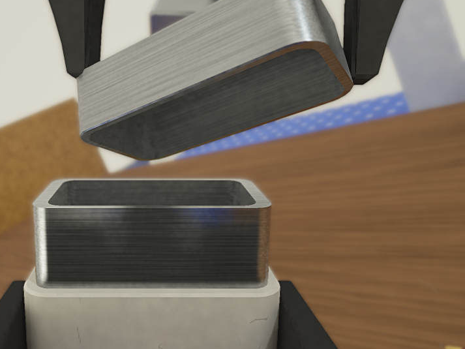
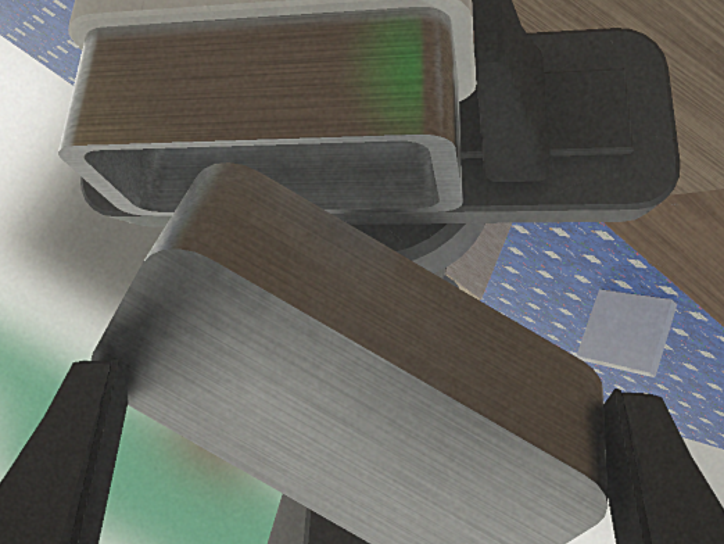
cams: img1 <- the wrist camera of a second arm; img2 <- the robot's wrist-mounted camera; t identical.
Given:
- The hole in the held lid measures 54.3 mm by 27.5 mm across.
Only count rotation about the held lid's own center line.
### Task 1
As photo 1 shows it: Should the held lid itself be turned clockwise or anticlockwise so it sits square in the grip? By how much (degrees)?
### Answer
25.4 degrees clockwise
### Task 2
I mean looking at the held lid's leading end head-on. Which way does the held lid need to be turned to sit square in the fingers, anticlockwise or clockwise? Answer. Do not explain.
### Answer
Clockwise
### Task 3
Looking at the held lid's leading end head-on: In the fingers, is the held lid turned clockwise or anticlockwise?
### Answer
Anticlockwise
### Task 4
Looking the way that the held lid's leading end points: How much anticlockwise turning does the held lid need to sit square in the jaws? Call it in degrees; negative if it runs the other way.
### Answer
25.4
